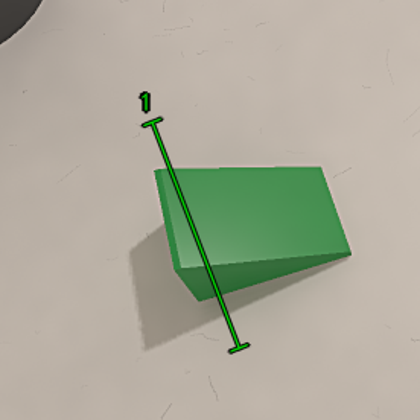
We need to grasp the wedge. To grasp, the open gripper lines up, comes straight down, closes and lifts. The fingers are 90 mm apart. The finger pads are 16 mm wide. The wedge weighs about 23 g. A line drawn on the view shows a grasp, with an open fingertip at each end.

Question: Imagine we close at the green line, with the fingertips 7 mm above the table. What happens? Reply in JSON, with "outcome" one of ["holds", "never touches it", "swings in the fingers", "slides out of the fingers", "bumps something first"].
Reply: {"outcome": "holds"}
